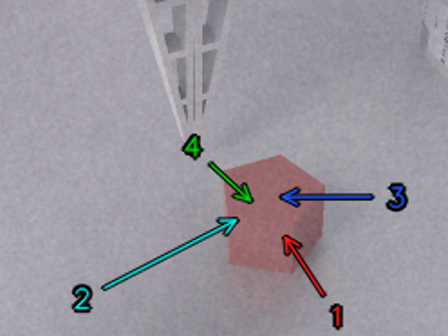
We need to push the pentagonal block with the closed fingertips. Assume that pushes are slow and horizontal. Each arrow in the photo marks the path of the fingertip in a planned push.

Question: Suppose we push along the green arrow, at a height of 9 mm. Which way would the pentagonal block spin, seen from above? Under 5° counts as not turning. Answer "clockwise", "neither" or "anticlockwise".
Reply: neither
